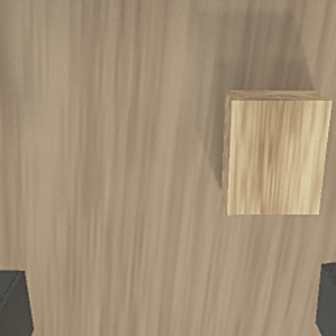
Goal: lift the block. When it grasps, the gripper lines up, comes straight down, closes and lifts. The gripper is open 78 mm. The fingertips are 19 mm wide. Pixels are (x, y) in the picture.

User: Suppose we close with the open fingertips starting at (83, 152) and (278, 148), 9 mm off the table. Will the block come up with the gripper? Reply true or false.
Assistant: false
